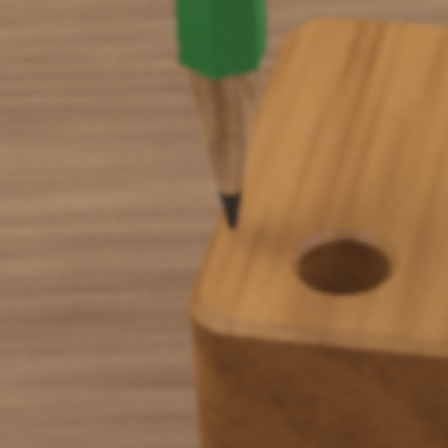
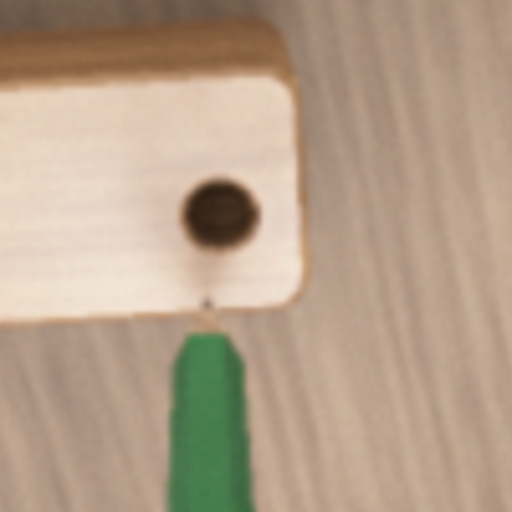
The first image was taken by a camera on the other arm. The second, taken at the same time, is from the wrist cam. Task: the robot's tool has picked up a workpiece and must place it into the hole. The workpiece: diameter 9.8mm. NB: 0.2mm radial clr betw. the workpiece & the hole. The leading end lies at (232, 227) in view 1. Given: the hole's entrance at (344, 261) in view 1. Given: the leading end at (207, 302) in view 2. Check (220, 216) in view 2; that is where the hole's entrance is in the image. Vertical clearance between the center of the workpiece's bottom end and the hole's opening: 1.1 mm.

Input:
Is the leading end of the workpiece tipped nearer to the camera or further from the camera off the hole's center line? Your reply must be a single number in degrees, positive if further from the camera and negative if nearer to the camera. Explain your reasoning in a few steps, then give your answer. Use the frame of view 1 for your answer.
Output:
If it were straight, the workpiece would be seen about 53° from end-on
It's seen about 53° from end-on
Its back end leans 53 - 53 = 0°
So: 0
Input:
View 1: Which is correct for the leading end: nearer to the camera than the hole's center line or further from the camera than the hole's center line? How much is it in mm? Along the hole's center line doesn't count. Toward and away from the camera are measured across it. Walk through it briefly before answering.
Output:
View 1: leading end at (232, 227), hole at (344, 261)
View 2: leading end at (207, 302), hole at (220, 216)
Let g be the gap along the axis, d the offset away from view 1's camera, and s the offset to the right in view 1
s ≈ -12.0 mm
In view 1 it looks 4.0 mm out along the axis: 0.79 g + 0.61 d + 0.02 s = 4.0
In view 2 it looks -2.5 mm across the axis (right is positive): -0.97 d - 0.23 s = -2.5
Solving: g = 1.2 mm, d = 5.4 mm
So: 5.4 mm further
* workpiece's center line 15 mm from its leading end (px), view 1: (226, 114)
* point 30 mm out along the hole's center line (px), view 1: (339, 25)
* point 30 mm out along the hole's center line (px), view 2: (223, 288)
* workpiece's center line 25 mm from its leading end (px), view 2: (208, 370)
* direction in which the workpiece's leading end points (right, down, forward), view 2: [0.00, -0.27, 0.96]
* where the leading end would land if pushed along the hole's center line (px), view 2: (207, 299)
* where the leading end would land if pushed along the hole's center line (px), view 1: (233, 235)
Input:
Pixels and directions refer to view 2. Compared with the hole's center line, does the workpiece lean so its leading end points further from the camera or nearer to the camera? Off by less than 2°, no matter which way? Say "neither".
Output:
neither
